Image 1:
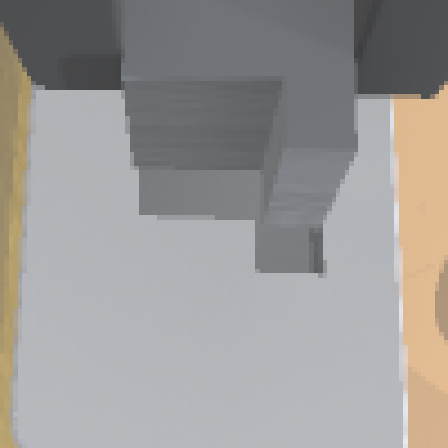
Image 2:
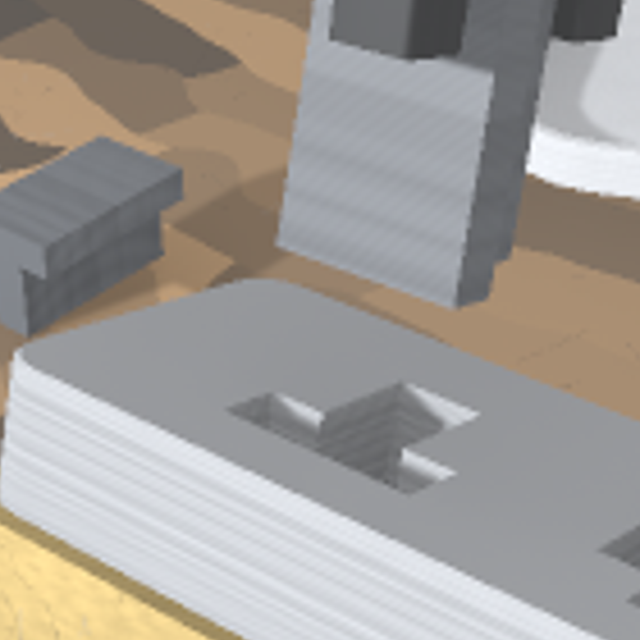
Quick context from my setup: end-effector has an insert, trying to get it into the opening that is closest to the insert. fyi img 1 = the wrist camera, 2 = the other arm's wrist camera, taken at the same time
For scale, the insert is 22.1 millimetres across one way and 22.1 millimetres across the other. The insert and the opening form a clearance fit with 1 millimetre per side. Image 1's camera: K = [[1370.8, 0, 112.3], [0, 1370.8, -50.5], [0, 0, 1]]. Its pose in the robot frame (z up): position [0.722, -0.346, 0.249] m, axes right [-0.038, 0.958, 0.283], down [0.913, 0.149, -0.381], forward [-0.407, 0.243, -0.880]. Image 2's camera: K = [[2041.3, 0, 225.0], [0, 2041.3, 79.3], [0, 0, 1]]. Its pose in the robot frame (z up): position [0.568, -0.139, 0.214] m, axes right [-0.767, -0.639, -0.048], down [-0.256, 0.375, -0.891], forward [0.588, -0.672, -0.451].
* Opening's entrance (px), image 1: (230, 179)
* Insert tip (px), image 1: (225, 135)
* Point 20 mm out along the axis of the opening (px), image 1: (243, 136)
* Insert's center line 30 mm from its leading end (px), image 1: (235, 57)
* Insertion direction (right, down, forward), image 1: [0.00, 0.41, 0.91]
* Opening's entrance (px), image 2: (379, 423)
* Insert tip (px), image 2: (421, 262)
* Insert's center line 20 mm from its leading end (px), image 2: (452, 78)
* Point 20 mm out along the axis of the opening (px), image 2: (408, 247)
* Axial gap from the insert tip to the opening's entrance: 18 mm
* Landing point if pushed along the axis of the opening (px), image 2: (394, 420)
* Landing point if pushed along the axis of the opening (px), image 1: (215, 174)
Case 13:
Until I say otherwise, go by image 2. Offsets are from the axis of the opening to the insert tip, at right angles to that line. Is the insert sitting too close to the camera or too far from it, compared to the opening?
Too far
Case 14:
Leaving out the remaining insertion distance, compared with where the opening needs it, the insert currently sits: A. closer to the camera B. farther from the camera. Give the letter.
B
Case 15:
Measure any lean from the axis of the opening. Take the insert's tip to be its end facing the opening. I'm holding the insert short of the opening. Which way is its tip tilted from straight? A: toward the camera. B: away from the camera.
A
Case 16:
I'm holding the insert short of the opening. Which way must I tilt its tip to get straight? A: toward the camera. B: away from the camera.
B
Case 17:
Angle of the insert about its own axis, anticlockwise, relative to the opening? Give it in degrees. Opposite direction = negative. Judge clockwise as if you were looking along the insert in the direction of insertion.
0
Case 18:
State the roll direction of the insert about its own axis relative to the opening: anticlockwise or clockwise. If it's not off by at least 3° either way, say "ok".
ok
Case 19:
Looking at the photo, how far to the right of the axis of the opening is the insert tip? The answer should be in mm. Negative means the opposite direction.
2
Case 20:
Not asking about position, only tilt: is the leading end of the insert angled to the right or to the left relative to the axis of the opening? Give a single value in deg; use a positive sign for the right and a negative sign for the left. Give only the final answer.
0
